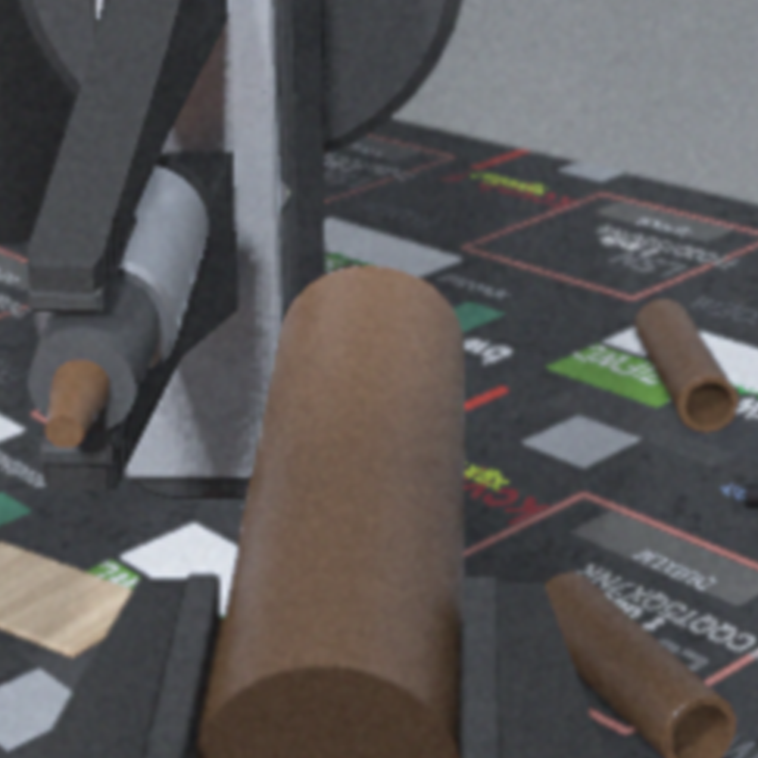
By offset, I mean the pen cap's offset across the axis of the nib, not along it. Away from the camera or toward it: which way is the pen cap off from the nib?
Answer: toward
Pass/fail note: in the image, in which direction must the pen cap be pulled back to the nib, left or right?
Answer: Left
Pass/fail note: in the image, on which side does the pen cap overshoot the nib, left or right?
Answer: Right
